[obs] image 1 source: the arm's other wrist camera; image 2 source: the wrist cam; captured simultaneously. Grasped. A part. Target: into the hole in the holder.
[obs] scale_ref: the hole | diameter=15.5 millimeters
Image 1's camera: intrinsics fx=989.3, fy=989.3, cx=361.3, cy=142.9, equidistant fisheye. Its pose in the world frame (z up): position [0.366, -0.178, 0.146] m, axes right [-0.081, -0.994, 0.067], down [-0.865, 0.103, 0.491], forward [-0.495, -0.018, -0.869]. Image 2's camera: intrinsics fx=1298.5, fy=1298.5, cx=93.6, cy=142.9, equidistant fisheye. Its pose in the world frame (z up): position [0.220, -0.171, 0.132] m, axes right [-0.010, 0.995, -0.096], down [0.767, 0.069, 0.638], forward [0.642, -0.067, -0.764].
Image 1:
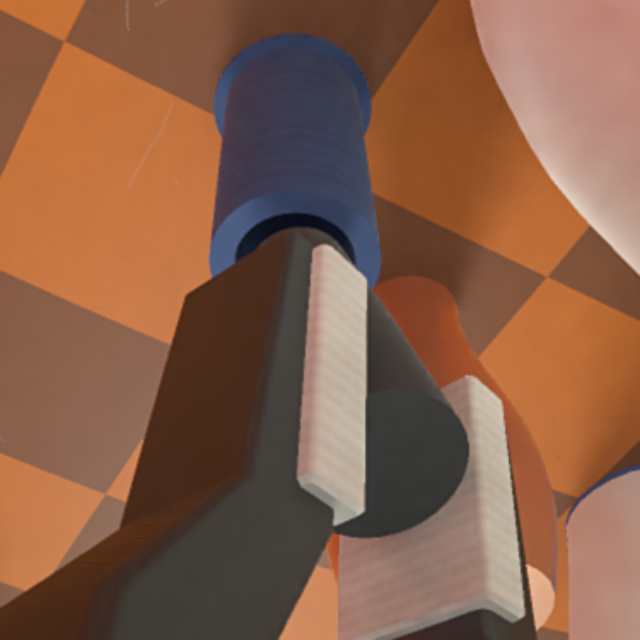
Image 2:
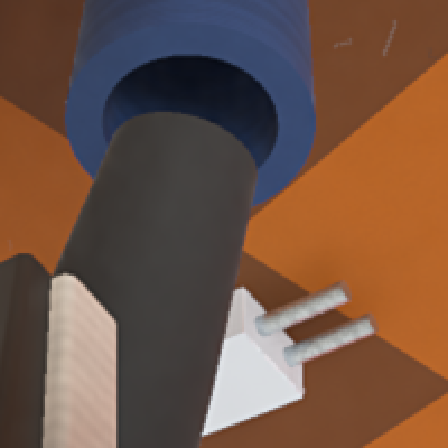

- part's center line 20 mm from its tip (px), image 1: (330, 352)
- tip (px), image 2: (183, 163)
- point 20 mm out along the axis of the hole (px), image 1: (297, 369)
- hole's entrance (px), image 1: (295, 263)
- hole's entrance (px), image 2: (190, 126)
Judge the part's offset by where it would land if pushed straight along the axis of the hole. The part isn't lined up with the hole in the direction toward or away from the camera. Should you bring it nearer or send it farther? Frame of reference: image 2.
Nearer
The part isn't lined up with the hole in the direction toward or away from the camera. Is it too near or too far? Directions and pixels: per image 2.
Too far
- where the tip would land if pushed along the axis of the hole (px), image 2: (185, 134)
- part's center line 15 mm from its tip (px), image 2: (137, 307)
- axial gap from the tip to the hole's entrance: 4 mm
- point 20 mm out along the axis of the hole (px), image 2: (179, 291)
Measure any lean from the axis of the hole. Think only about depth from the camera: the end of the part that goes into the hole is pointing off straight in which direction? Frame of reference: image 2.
Toward the camera
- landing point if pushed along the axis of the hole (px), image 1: (297, 257)
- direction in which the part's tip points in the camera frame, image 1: [-0.24, -0.28, 0.93]
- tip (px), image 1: (297, 275)
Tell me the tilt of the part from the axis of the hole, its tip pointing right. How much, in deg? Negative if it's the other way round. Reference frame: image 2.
11
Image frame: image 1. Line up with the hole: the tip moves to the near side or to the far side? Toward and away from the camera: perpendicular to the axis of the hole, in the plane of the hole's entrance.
far side
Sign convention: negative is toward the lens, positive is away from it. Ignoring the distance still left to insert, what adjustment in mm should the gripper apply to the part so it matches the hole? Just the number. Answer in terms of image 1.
1
